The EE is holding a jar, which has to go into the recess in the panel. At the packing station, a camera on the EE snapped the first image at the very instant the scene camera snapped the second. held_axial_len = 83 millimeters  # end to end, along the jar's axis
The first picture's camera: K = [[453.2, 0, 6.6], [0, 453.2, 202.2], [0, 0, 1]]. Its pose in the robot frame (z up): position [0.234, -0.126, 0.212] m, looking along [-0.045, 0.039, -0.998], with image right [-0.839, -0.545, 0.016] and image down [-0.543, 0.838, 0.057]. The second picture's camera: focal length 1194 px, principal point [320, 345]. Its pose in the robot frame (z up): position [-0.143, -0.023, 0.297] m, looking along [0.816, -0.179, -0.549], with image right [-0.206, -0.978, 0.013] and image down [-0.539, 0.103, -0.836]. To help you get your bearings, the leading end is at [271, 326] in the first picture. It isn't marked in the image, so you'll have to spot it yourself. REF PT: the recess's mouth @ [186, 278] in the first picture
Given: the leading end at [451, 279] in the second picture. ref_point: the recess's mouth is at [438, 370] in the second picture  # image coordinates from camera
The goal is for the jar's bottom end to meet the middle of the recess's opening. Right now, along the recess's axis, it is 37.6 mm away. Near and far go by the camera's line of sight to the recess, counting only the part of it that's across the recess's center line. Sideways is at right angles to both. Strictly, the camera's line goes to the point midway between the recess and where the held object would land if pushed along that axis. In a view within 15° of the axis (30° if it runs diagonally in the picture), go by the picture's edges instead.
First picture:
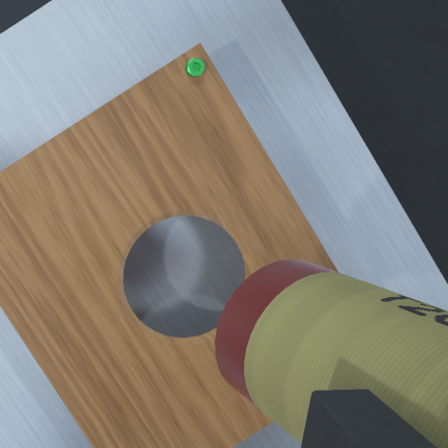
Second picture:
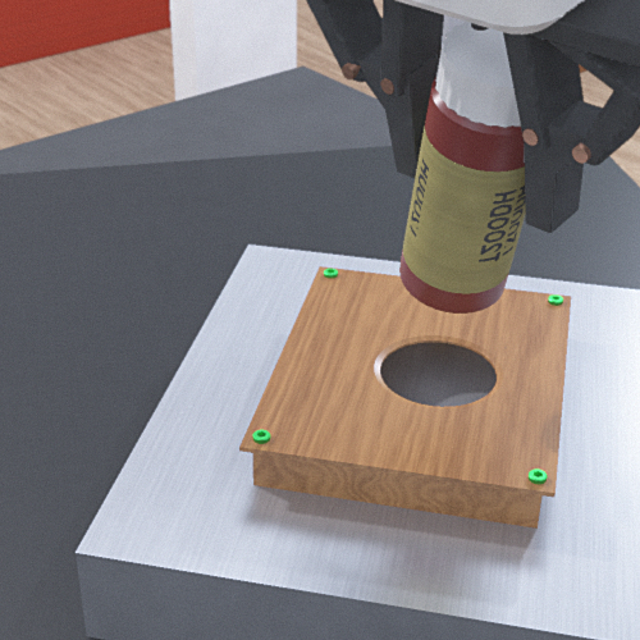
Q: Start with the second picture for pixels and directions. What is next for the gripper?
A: Tilt the jar's tail end 6 degrees left and 14 degrees away from the camera, pivoting on its leading end. Shift the jar 4.7 mm away from the camera. Then guide it straight in.
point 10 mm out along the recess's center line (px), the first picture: [200, 285]
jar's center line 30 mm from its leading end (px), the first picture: [416, 406]
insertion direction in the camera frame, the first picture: [-0.02, -0.06, 1.00]
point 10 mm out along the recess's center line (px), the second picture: [440, 345]
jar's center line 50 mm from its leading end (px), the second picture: [480, 152]
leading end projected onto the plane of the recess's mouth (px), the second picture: [443, 378]
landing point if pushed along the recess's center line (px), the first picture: [199, 286]
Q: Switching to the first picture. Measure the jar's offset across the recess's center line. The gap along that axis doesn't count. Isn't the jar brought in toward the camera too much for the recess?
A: No
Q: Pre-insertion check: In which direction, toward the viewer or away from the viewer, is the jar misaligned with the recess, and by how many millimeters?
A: Away from the viewer, 5.0 mm
